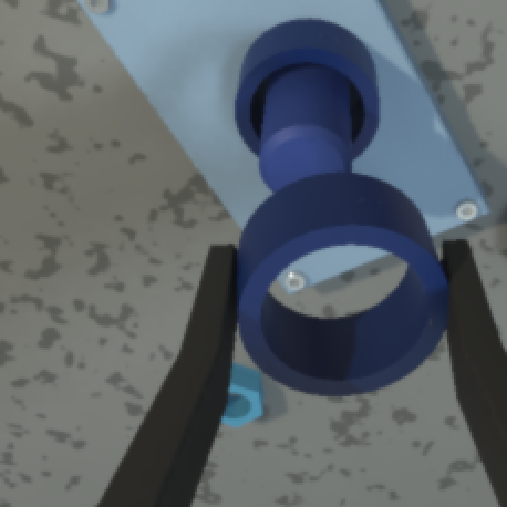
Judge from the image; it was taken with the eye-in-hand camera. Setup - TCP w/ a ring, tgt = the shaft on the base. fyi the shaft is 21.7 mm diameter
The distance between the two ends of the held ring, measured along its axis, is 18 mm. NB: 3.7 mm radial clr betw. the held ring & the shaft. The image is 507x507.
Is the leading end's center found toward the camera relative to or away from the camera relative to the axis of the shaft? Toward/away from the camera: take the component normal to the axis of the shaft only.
Toward
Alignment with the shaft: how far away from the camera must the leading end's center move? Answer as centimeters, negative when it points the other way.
0.61
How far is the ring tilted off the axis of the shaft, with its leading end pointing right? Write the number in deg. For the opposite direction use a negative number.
-5
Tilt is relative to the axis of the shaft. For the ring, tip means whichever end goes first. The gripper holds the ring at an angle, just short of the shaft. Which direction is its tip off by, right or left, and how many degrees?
Left, 5 degrees
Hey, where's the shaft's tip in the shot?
(305, 169)
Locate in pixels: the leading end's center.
(334, 256)
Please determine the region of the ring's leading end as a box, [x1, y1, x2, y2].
[237, 171, 430, 333]
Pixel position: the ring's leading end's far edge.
(333, 333)
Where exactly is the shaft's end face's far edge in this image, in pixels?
(305, 201)
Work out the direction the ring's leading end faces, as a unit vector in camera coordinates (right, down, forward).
[-0.11, -0.47, 0.88]
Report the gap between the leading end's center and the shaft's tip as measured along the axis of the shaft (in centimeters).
3.90 cm
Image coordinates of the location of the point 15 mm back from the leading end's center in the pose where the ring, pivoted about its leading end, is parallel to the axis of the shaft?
(335, 310)
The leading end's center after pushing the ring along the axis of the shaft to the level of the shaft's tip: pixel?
(333, 147)
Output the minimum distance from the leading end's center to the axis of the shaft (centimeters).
0.87 cm
